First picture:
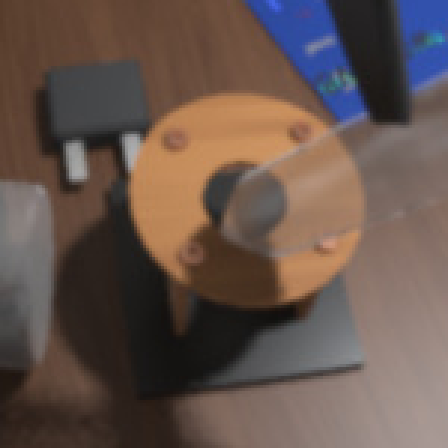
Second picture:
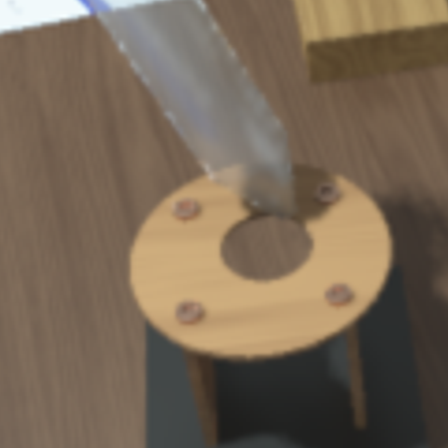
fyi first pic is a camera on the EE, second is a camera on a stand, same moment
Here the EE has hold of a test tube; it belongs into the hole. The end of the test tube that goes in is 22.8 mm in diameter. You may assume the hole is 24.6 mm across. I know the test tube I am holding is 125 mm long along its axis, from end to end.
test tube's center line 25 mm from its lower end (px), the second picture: x=239, y=141
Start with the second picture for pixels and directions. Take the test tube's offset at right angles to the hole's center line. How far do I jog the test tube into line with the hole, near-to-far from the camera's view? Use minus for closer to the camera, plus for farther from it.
-9.6 mm
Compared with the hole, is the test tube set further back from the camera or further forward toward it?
Further back
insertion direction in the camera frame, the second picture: [-0.03, 0.67, 0.74]
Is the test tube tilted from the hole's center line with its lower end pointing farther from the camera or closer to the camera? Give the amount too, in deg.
16.7° closer
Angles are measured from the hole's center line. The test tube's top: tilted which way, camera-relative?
Away from the camera.
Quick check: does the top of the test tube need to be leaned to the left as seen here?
No.
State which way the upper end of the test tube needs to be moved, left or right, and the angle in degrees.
Right, 22.0 degrees
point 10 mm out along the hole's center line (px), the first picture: x=249, y=181
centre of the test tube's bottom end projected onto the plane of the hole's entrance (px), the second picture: x=287, y=216
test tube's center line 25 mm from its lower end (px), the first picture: x=279, y=208
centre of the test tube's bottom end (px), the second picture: x=287, y=212
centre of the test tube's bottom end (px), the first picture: x=229, y=230
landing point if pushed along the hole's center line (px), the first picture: x=229, y=232
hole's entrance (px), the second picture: x=266, y=246
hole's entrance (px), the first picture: x=245, y=199
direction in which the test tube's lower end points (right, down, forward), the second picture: [0.40, 0.73, 0.55]
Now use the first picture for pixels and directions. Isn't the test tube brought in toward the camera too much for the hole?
Yes
